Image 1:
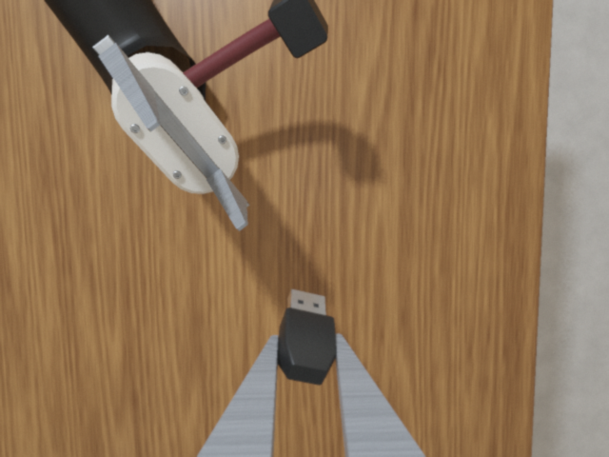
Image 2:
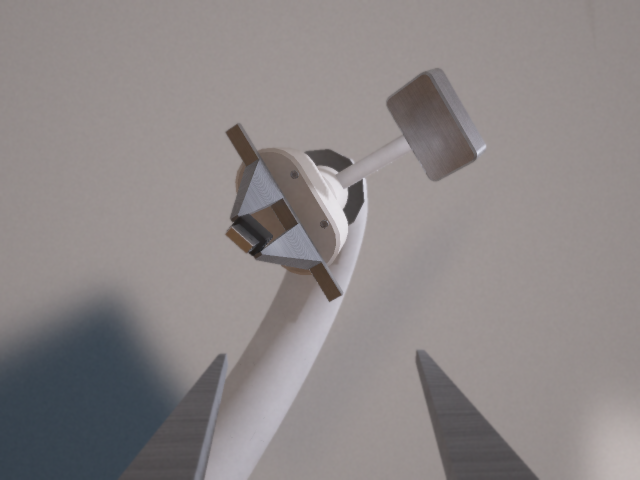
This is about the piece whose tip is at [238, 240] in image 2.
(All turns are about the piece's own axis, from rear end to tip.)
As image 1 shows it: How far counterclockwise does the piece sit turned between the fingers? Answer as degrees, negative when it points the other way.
-17
